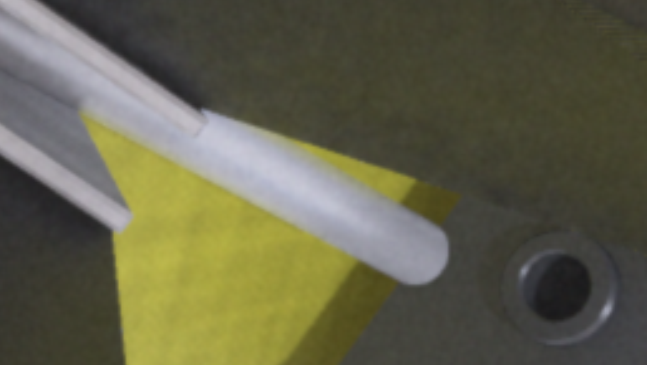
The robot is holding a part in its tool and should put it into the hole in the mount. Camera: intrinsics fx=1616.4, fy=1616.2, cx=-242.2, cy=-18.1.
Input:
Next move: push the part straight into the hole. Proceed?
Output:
Not yet. Tilt the part's rear end 2° down in the image, pivoting on its tip. Shift the part 2.9 mm up in the image and 5.6 mm toward the camera. Then push it straight in.
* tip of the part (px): [416, 252]
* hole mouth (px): [554, 285]
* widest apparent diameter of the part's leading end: 67 px
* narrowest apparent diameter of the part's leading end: 61 px
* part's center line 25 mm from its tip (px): [269, 171]
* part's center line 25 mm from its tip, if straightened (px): [257, 176]
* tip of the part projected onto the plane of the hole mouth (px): [490, 287]
